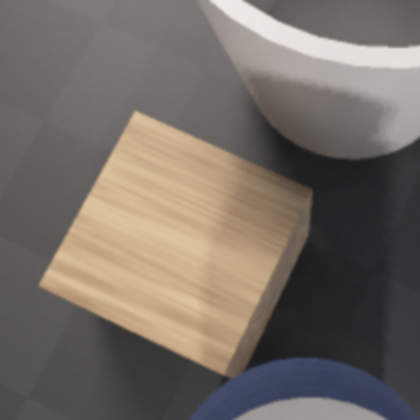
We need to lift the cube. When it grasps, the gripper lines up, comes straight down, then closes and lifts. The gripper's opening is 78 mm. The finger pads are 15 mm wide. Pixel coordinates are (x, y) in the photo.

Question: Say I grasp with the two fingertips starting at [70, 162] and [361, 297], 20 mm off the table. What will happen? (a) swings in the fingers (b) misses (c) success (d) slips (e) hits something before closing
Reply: c
